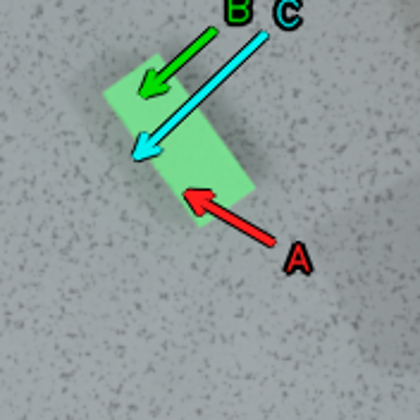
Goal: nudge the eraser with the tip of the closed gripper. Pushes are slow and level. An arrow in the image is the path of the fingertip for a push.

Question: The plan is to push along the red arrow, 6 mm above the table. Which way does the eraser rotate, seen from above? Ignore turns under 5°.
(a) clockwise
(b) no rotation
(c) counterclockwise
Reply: a
